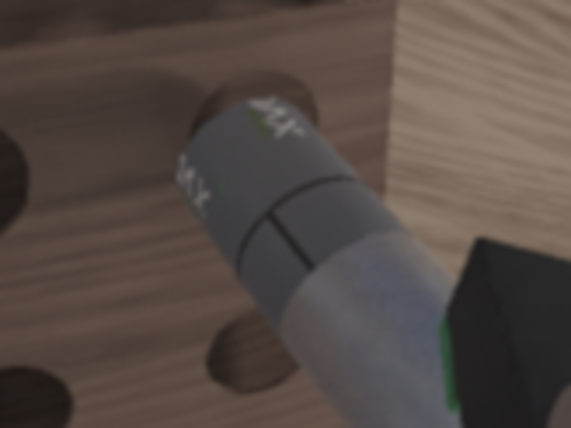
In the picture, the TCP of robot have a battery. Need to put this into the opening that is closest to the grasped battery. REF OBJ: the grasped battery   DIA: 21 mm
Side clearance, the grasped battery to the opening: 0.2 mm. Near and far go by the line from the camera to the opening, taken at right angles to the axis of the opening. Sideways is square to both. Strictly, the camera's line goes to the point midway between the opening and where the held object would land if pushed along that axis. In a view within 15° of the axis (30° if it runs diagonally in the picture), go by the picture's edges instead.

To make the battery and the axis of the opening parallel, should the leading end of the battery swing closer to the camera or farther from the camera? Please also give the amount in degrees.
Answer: farther, 12°

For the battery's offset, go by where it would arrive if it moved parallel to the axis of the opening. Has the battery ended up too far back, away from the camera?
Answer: No

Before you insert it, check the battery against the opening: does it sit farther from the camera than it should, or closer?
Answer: Closer

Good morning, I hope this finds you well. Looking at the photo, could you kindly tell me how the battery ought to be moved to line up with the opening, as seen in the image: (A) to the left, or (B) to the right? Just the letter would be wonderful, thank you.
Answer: B

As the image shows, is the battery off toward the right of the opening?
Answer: No

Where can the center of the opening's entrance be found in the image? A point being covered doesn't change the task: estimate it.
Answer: (255, 133)

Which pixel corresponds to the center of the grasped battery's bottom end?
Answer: (243, 158)

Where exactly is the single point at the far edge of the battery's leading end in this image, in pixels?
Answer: (273, 193)

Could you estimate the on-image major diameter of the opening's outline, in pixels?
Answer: 138 px

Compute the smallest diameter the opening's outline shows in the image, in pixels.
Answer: 113 px

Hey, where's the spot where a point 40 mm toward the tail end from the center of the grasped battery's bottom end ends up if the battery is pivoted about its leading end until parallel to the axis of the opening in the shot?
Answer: (383, 329)

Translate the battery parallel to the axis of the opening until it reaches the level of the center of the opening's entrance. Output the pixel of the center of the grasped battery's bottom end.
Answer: (221, 130)
